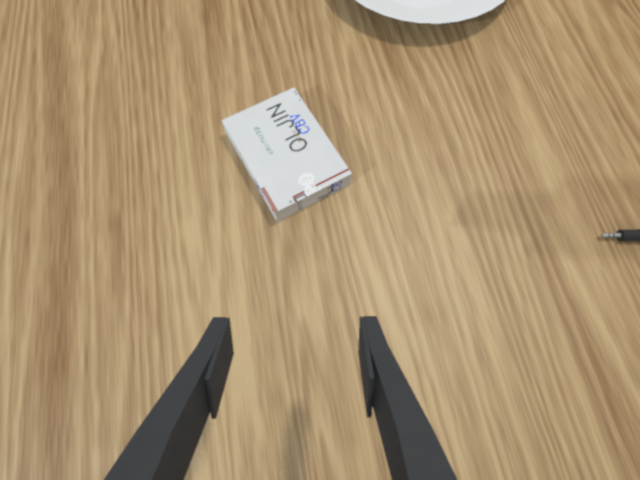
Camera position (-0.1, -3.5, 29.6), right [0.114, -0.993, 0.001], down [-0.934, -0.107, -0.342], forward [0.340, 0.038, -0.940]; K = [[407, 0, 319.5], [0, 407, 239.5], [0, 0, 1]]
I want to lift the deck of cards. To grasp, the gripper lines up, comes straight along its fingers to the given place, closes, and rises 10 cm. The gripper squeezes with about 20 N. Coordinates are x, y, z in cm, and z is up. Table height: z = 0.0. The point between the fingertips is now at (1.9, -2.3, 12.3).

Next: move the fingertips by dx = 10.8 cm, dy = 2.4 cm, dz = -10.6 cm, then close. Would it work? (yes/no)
no

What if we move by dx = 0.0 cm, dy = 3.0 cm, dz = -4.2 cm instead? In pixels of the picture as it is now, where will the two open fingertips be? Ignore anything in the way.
(192, 338) and (294, 338)

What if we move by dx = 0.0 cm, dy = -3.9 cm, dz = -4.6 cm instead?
(323, 354) and (425, 354)
